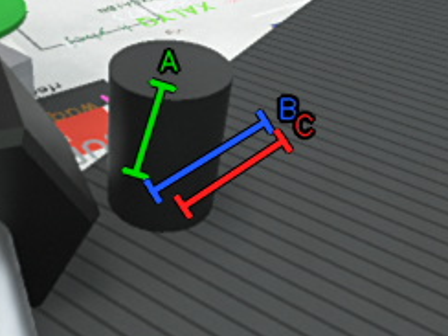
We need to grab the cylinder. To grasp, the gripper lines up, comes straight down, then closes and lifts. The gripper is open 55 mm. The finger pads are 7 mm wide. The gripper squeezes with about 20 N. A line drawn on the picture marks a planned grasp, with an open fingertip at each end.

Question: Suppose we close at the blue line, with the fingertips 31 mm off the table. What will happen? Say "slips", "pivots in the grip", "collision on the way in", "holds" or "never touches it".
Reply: slips
